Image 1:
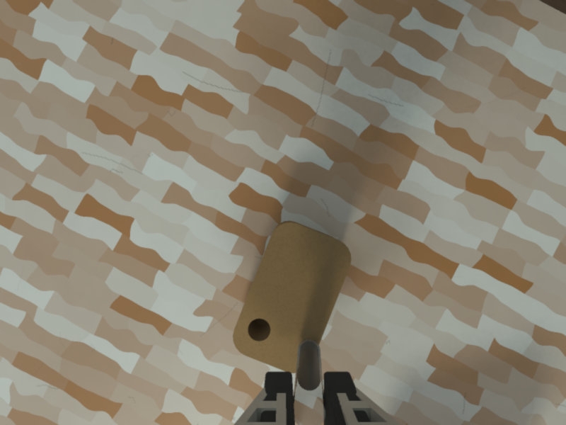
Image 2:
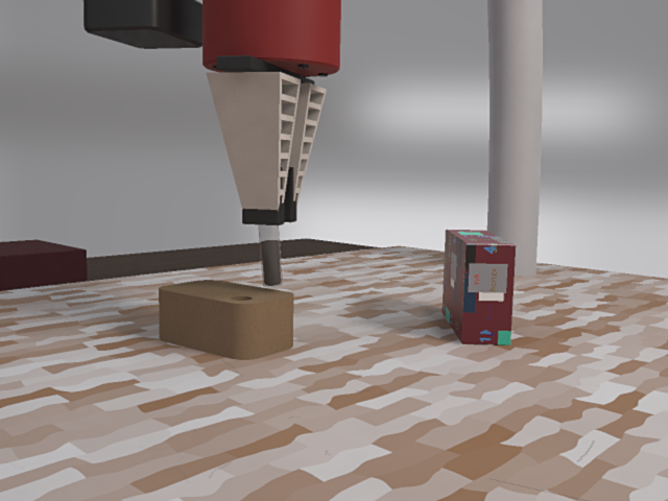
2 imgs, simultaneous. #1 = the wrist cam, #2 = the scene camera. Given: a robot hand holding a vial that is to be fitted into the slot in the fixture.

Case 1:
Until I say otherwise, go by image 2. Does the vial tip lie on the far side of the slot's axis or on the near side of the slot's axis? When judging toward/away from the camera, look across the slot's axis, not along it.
Far side
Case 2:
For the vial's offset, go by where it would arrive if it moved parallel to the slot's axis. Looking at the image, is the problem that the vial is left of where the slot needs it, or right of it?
It's right of it.
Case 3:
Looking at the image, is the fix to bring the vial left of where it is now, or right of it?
The fix is to bring it left.
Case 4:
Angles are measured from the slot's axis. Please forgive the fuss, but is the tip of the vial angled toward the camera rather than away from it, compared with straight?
No
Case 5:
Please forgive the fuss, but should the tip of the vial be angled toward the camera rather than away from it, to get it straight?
Yes
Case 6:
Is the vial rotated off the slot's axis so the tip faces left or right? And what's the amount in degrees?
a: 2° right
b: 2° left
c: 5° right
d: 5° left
c
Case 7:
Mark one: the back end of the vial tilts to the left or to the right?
left
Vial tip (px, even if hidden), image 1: (309, 349)
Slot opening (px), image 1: (259, 329)
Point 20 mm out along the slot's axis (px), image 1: (254, 351)
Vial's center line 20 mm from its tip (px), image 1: (308, 373)
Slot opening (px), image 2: (241, 298)
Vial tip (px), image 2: (272, 285)
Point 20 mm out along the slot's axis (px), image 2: (241, 259)
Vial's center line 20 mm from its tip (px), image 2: (270, 248)
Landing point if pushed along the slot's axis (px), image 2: (272, 291)
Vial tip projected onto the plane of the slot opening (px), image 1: (308, 345)
